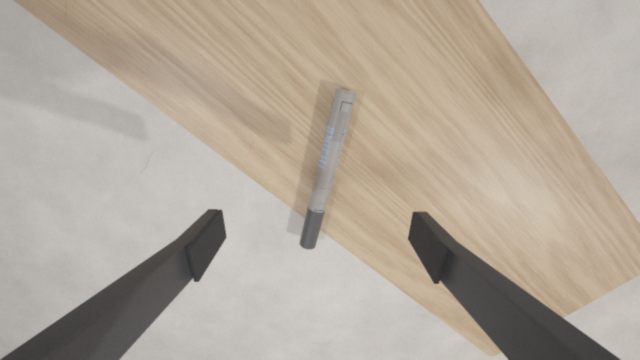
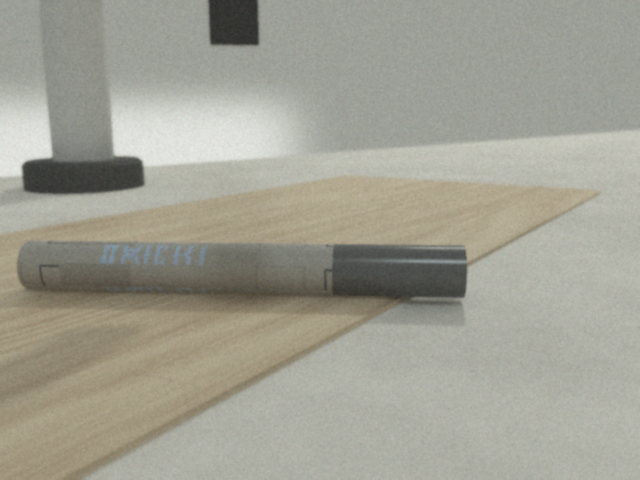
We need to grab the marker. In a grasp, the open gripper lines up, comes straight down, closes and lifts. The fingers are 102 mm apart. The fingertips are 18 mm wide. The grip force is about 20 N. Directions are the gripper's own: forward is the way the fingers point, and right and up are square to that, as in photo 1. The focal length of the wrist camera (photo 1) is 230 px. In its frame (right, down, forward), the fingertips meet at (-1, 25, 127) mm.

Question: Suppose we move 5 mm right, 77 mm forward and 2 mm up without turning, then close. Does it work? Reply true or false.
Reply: true

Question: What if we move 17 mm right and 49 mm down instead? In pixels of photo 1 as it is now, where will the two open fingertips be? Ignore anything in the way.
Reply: (262, 291) and (423, 292)

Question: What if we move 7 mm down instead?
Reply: (226, 234) and (407, 236)
